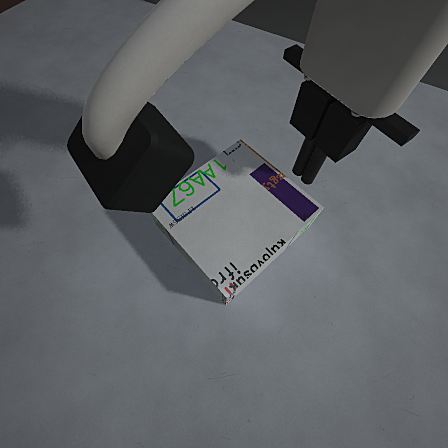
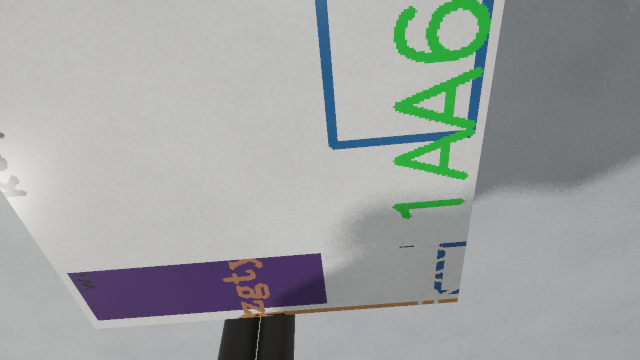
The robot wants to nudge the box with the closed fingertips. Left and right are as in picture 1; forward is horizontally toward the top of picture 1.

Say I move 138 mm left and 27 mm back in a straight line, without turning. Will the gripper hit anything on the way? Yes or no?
Yes
